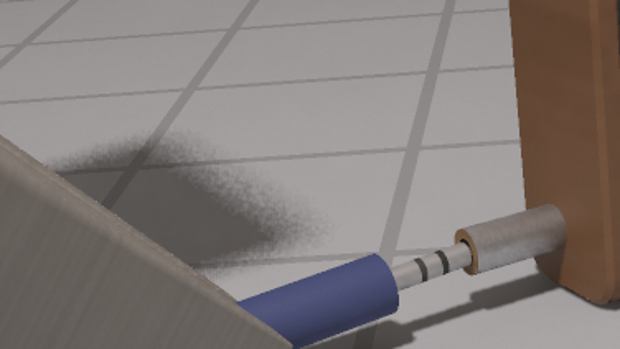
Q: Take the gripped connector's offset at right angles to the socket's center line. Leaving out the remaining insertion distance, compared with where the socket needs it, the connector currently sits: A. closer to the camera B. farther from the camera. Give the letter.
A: A
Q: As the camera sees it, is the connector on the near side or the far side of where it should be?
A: the near side
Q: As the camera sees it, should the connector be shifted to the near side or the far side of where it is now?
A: the far side
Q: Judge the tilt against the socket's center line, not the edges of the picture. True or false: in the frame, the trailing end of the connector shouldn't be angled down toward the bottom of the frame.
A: True
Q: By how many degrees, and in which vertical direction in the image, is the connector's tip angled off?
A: 3° up
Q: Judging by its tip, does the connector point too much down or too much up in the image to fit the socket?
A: up
